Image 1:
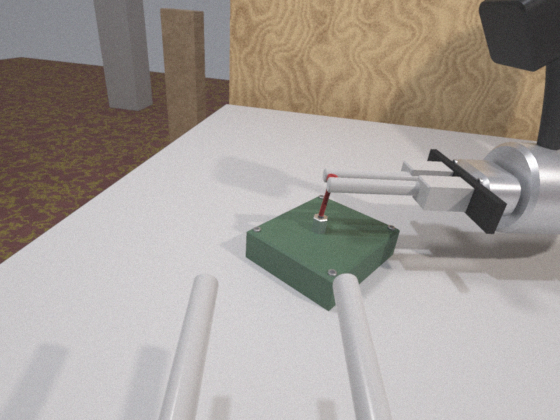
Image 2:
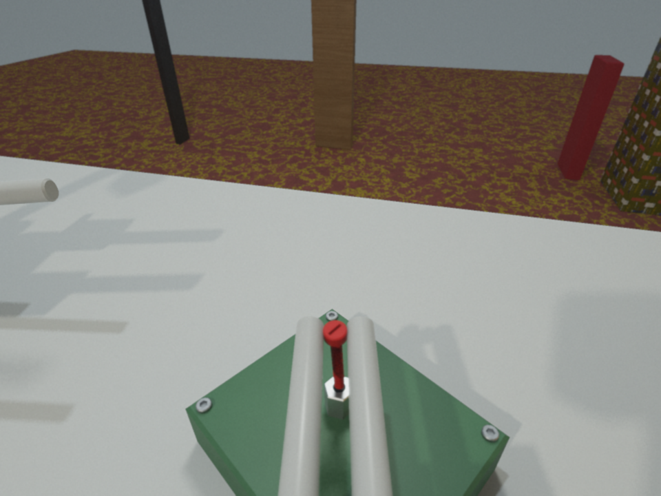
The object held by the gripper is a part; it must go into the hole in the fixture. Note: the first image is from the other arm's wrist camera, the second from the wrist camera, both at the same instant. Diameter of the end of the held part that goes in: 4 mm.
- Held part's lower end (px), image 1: (320, 215)
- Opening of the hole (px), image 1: (320, 216)
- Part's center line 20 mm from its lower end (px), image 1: (328, 192)
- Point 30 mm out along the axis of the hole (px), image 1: (326, 180)
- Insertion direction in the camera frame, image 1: [-0.07, 0.87, 0.49]
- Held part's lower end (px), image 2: (339, 384)
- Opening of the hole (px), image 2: (339, 387)
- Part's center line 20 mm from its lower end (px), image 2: (336, 353)
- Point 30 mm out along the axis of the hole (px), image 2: (339, 330)
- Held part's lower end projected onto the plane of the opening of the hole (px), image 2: (339, 387)
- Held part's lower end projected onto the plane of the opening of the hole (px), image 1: (320, 216)
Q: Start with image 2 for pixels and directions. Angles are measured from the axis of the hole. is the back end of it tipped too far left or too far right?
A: left
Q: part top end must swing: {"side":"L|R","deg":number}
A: {"side":"R","deg":2.7}
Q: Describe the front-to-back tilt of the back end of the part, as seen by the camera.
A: Leaning toward the camera
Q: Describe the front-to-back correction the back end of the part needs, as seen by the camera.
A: Leaning away from the camera
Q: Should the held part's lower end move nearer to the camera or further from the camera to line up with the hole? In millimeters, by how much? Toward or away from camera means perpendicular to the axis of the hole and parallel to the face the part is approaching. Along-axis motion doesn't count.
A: 0 mm
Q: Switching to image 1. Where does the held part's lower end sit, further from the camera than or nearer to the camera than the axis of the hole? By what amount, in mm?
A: 0 mm
